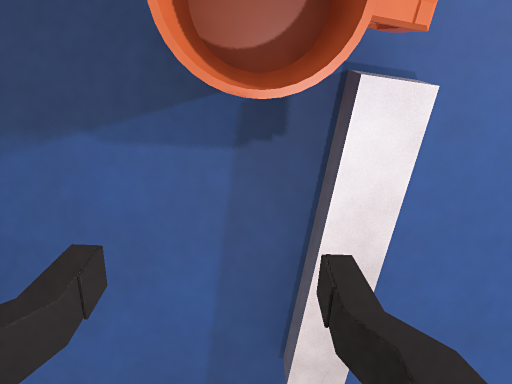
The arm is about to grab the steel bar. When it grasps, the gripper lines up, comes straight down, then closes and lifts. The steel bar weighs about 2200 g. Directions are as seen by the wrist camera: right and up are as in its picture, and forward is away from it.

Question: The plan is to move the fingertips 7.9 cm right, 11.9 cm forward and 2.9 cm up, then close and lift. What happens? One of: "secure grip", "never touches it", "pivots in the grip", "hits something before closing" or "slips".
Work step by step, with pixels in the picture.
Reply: Open fingertips: (304, 183) and (411, 187)
Their height above the table: 1.0 cm
Way in: clear.
The fingers overlap it by 1.9 cm from their tips.
Width at the pads: 4.3 cm
Once gripped, the pads press on it about 5° from head-on.
Weight: about 2200 g
Center of mass: (344, 251), 4.6 cm horizontally from the middle of where it's gripped
That's more twist than the pads can resist.
Answer: pivots in the grip

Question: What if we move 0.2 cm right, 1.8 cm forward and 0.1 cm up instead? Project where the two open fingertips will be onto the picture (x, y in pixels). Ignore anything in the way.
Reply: (130, 254) and (316, 261)

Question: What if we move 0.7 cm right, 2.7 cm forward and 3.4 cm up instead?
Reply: (151, 165) and (325, 172)
